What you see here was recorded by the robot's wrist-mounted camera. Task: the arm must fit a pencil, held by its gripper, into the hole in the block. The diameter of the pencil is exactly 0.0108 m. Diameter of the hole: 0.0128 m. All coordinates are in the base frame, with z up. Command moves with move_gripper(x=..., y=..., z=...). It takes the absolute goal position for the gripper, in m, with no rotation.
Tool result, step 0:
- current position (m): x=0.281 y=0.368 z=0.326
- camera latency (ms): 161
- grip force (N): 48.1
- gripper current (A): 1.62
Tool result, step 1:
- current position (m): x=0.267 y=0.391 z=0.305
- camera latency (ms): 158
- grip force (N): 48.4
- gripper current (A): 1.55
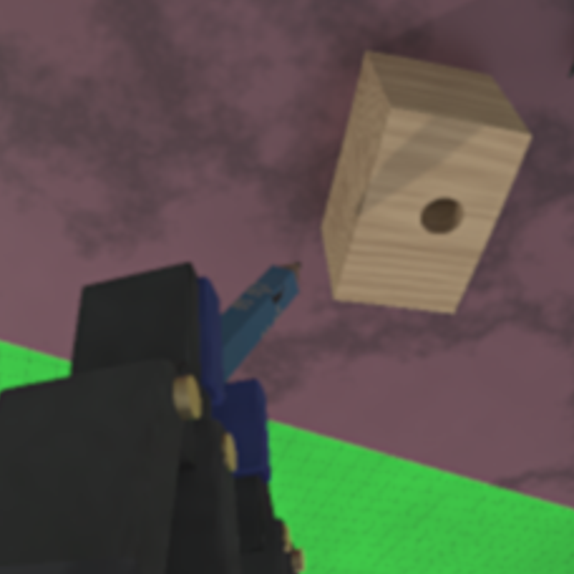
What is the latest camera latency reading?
158 ms
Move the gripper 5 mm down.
move_gripper(x=0.267, y=0.391, z=0.300)
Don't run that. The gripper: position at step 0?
x=0.281 y=0.368 z=0.326
